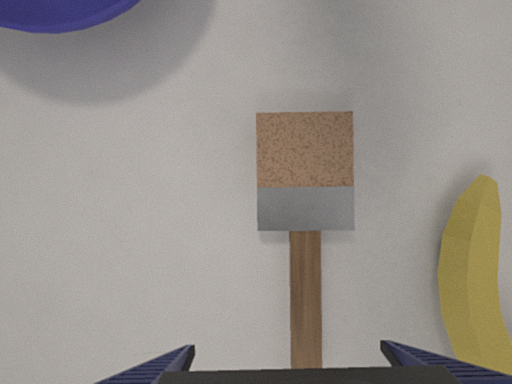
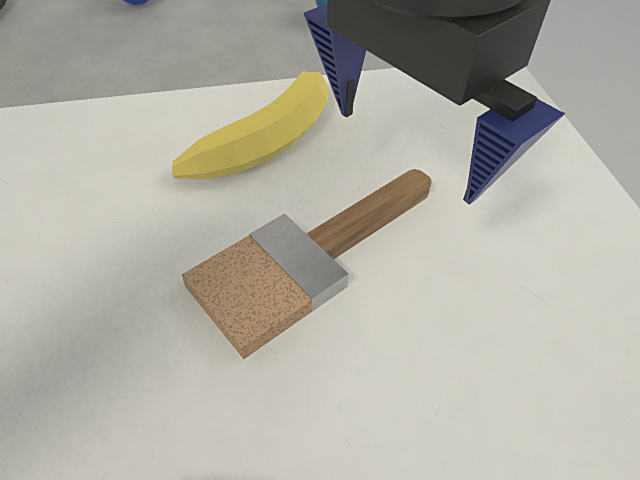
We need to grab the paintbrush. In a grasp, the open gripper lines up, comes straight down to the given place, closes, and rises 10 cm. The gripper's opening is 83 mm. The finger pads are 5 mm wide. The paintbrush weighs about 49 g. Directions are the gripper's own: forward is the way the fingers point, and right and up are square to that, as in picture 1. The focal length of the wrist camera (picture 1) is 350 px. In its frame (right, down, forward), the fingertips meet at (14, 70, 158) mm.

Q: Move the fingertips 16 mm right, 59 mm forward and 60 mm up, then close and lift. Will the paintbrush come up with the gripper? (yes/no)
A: yes

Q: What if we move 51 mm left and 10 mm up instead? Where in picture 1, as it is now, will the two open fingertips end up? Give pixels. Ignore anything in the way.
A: (83, 330) and (266, 326)

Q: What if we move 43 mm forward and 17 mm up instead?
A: (208, 285) and (353, 281)

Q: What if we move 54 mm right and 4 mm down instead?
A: (315, 355) and (501, 350)
